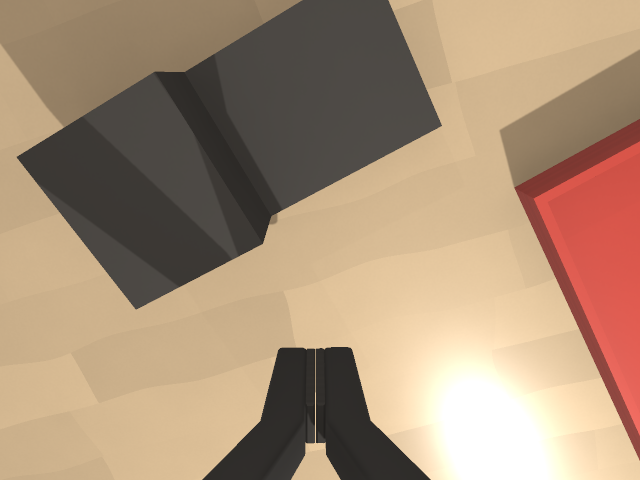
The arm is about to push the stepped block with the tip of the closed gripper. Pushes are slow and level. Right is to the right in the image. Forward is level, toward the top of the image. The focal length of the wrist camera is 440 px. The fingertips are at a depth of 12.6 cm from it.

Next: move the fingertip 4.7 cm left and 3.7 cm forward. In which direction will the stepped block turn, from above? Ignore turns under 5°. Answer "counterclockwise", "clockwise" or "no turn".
clockwise

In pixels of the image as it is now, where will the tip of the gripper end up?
[132, 244]

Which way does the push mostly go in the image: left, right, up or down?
left

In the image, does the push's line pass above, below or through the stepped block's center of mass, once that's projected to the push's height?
Below it

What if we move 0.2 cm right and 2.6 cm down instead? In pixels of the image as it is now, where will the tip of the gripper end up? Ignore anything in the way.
[319, 318]

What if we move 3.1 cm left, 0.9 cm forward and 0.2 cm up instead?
[201, 342]

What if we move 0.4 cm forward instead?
[315, 354]
